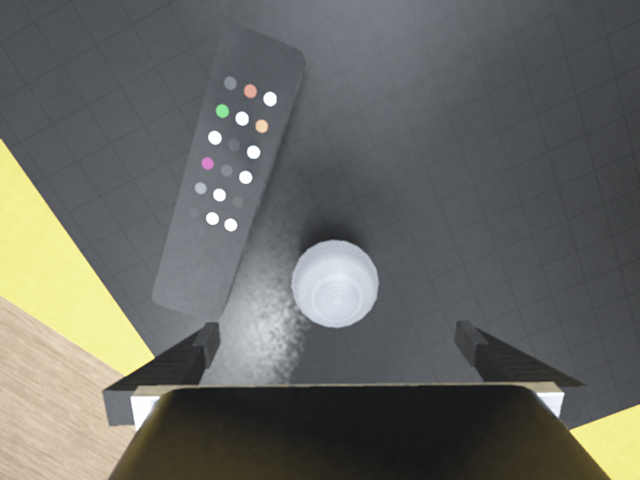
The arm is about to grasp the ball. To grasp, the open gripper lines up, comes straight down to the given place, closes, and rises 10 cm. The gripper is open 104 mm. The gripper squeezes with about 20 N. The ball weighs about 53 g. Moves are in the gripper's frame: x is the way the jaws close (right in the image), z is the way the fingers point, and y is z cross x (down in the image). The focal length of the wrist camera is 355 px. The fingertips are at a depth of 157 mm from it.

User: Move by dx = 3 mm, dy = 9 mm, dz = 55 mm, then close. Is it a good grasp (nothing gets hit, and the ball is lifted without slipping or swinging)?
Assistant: No
